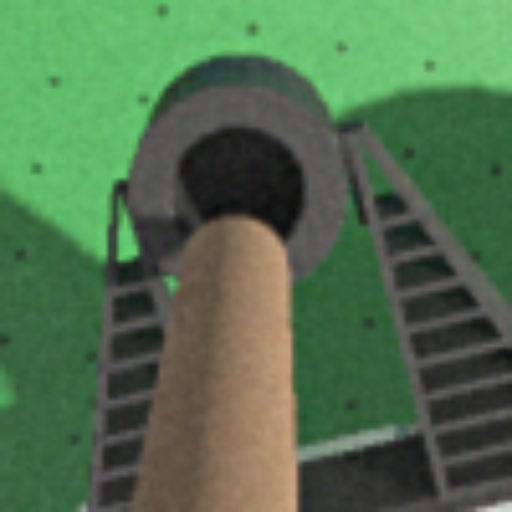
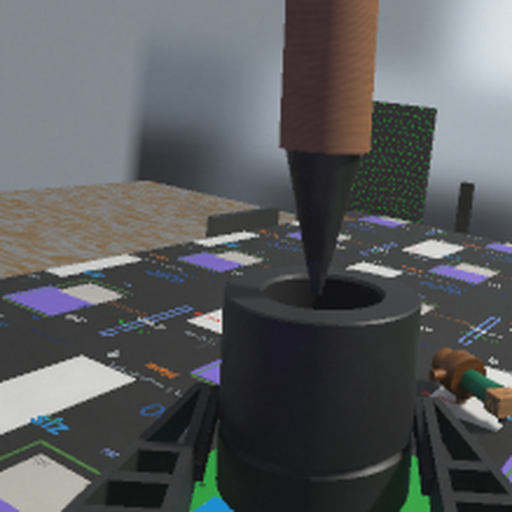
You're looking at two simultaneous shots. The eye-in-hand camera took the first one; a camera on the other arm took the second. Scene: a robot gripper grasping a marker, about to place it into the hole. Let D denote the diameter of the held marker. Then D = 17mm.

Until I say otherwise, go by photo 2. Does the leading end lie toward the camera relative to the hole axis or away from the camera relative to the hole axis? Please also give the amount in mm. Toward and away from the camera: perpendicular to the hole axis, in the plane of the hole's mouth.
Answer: Toward, 5.0 mm
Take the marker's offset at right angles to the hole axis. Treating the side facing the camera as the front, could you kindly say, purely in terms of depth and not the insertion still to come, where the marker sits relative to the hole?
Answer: In front of it
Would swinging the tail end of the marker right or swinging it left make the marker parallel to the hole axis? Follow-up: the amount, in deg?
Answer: 0 degrees
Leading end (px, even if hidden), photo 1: [237, 223]
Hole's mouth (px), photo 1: [236, 194]
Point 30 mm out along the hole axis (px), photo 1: [232, 240]
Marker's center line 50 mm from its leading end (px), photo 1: [230, 314]
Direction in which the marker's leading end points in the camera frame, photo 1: [0.01, -0.18, 0.98]
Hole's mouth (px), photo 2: [322, 290]
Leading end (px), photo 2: [316, 293]
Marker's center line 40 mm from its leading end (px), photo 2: [327, 80]
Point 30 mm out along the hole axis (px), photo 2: [331, 137]
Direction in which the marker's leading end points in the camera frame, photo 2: [-0.05, 0.99, 0.09]
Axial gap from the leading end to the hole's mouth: 0.7 mm
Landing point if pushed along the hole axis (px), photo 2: [316, 297]
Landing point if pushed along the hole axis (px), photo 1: [237, 222]
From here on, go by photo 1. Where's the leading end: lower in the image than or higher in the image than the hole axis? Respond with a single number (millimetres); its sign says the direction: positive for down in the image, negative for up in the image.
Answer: 5.2
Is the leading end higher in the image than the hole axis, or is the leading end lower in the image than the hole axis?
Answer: Lower
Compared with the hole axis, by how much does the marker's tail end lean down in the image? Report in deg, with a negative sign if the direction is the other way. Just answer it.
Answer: 0
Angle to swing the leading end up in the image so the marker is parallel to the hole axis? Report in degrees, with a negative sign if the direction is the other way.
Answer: 0
